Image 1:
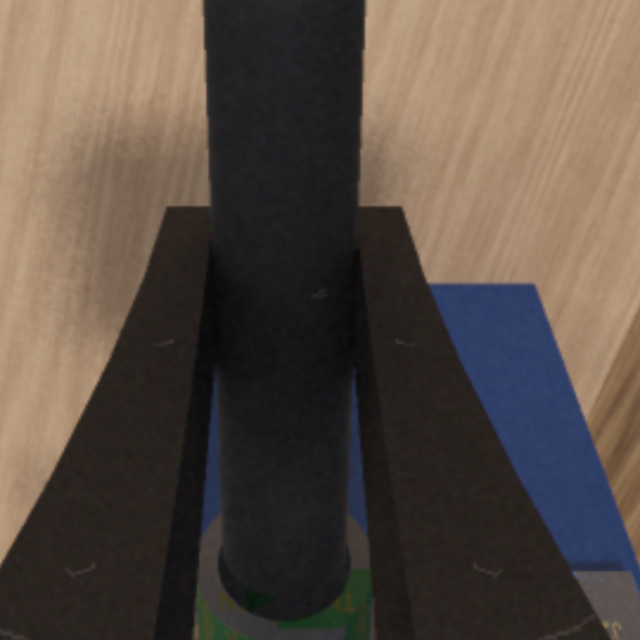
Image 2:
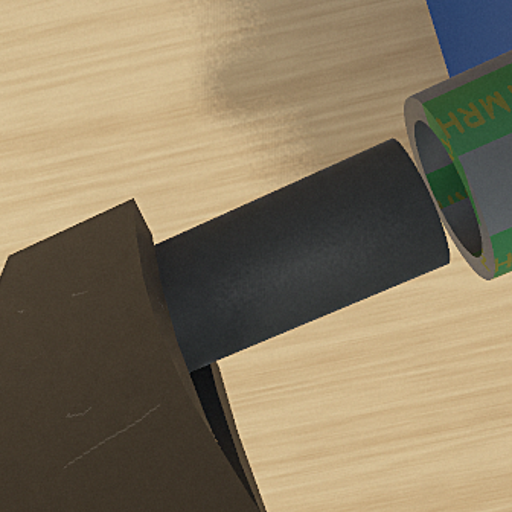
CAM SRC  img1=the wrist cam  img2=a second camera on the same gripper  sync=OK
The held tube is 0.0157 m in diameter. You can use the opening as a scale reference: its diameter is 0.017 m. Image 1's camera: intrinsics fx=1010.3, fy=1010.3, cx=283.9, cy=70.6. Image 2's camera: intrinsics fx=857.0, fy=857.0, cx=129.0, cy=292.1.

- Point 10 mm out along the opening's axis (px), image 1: (284, 503)
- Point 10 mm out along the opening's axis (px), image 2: (363, 225)
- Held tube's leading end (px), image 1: (284, 542)
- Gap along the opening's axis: 0.33 cm
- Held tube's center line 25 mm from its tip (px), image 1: (284, 387)
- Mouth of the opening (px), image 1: (284, 560)
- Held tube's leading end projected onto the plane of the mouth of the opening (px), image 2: (447, 189)
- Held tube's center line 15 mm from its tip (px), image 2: (296, 254)
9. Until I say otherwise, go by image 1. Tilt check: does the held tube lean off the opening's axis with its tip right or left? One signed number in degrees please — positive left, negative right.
0
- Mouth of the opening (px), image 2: (446, 189)
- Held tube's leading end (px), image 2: (418, 201)
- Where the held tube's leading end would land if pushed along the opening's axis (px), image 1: (284, 560)
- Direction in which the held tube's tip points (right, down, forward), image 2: [0.90, -0.40, -0.17]
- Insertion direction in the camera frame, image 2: [0.90, -0.40, -0.17]
